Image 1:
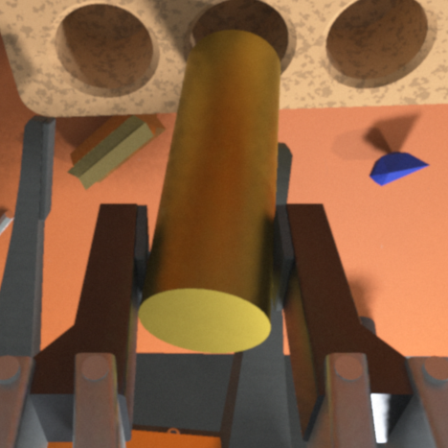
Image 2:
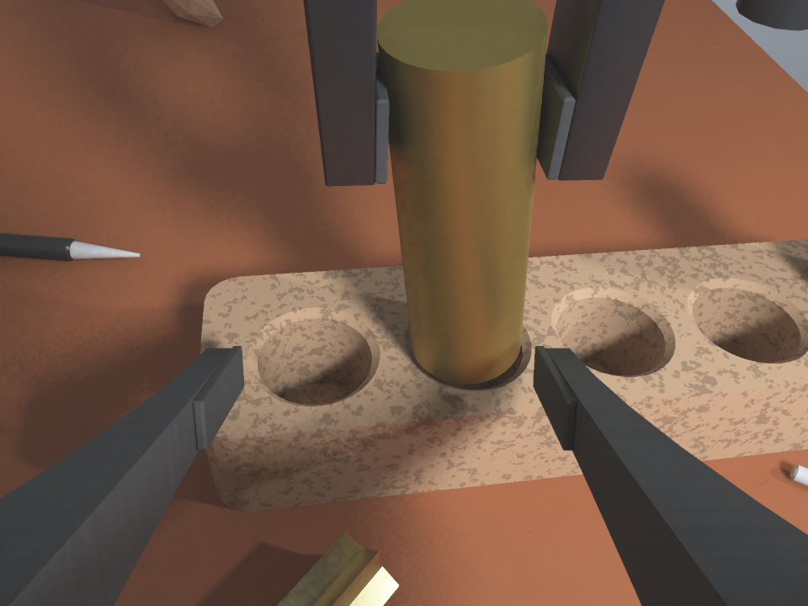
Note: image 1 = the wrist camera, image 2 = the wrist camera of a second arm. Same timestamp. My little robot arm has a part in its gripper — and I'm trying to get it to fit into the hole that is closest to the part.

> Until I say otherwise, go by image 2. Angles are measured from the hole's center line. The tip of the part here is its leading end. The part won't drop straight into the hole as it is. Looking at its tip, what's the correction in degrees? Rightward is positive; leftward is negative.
-6.0°
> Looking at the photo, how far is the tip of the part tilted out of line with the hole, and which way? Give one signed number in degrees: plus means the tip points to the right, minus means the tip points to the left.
6.0°
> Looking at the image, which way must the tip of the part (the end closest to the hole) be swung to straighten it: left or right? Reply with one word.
left
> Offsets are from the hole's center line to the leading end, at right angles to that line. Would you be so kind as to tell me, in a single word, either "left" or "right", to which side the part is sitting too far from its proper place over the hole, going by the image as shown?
left
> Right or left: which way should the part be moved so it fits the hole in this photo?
right
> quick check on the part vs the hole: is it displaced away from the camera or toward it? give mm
toward the camera, 4.4 mm
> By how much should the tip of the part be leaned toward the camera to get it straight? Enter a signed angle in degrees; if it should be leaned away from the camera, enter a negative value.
5.8°
